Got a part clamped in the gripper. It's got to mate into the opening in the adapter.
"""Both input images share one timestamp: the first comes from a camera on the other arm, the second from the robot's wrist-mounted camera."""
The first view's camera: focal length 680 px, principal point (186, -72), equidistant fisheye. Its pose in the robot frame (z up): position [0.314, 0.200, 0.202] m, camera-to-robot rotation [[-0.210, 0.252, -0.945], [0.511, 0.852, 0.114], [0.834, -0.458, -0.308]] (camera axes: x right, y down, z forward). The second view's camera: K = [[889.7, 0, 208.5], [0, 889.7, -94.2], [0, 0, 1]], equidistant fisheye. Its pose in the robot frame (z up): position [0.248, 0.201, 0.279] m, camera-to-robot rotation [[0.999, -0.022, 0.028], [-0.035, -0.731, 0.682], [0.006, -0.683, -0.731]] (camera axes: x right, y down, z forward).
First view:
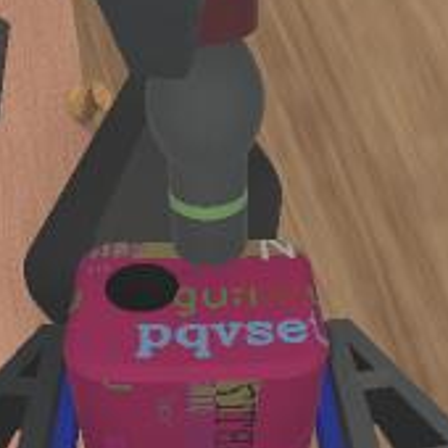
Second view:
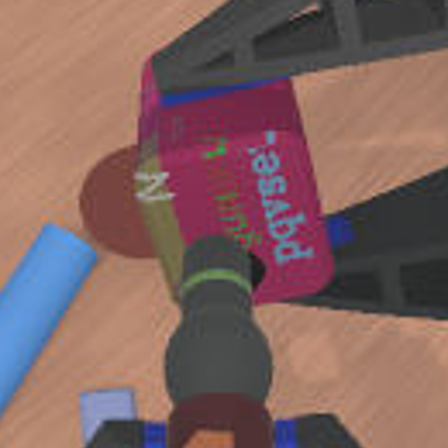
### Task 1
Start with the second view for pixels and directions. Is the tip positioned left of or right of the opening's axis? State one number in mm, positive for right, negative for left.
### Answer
-2.3
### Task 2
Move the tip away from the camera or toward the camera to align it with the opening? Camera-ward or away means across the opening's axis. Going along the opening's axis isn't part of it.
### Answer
Away
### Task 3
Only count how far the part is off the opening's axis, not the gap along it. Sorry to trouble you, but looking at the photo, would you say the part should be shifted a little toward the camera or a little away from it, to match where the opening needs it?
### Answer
away
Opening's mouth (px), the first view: (141, 286)
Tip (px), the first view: (209, 244)
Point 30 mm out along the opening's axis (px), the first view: (127, 80)
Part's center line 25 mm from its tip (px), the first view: (203, 60)
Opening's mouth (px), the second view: (233, 272)
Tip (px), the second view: (215, 258)
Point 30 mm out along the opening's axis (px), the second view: (247, 427)
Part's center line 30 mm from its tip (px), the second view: (219, 430)
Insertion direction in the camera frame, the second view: [-0.03, -0.28, 0.96]
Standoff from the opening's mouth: 6.4 mm
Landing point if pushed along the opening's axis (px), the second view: (213, 230)
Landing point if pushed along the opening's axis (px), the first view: (209, 280)
